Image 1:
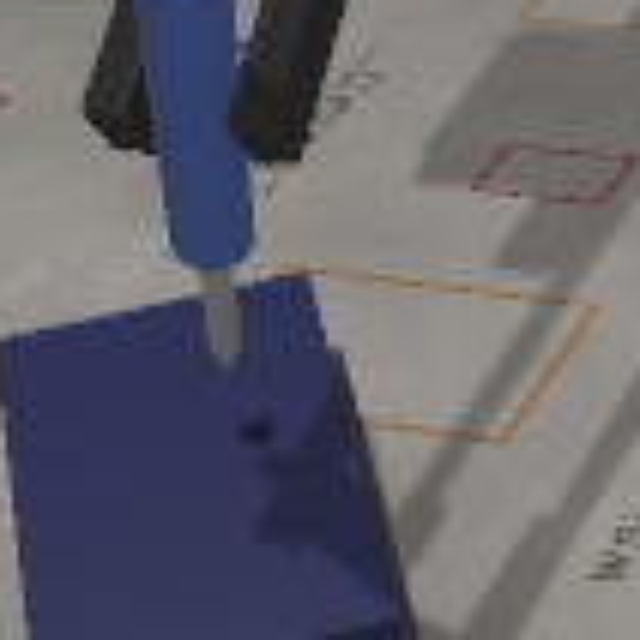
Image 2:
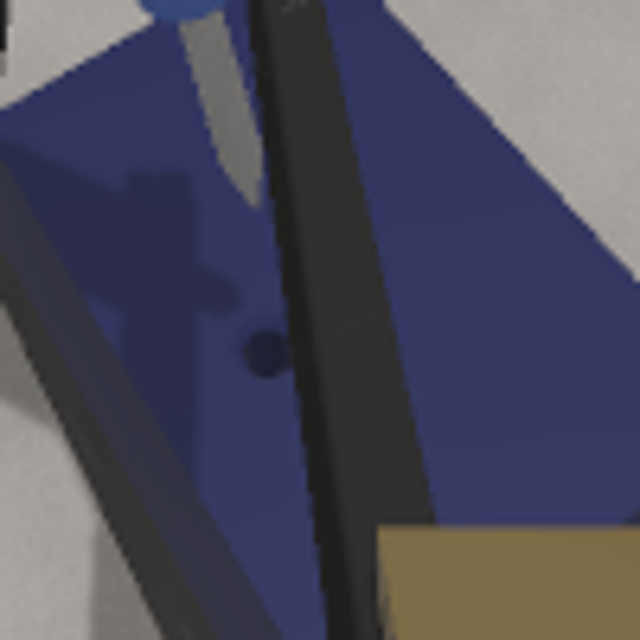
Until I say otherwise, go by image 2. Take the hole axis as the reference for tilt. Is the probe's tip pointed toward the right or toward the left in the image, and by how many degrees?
Toward the right, 9.4°
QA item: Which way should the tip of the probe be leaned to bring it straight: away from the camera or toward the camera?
The tip should be leaned 5.0° away from the camera.
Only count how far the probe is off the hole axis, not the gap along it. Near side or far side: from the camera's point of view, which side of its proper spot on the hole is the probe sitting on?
Far side
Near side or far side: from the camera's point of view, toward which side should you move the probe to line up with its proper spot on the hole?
Near side
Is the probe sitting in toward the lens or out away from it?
out
